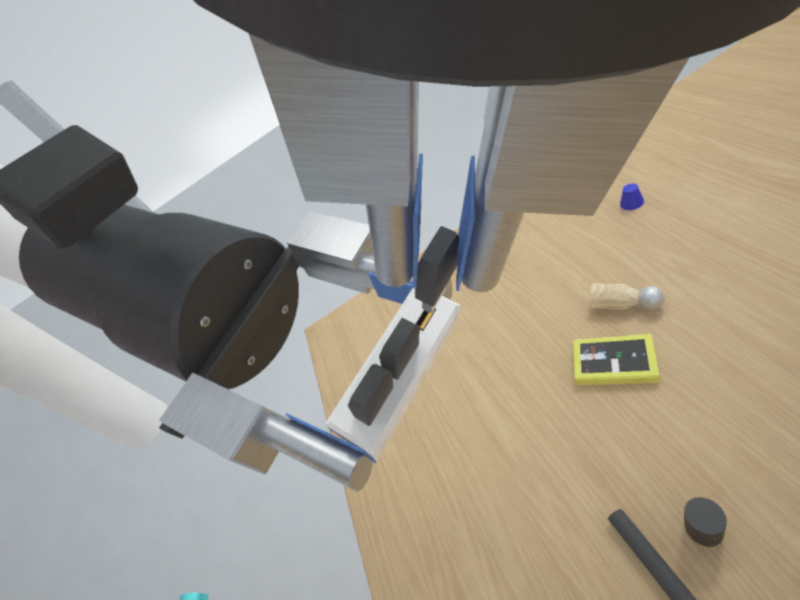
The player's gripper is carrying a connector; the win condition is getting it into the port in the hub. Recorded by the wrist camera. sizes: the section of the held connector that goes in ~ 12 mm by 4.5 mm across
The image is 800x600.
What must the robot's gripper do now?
Shift the connector 3 mm left and 1 mm away from the camera. Then slide it straight in.
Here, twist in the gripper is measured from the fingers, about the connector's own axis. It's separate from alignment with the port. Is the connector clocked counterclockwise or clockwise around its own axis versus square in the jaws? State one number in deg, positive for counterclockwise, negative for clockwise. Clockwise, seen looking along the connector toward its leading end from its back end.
-24
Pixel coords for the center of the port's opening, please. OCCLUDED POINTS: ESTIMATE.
(425, 317)
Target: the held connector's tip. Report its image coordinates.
(433, 298)
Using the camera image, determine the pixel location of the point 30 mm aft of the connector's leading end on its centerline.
(438, 255)
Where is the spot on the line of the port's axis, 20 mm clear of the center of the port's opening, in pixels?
(426, 295)
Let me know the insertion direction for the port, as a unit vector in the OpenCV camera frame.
[0.03, 0.45, 0.89]
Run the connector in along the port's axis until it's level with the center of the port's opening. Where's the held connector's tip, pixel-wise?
(431, 321)
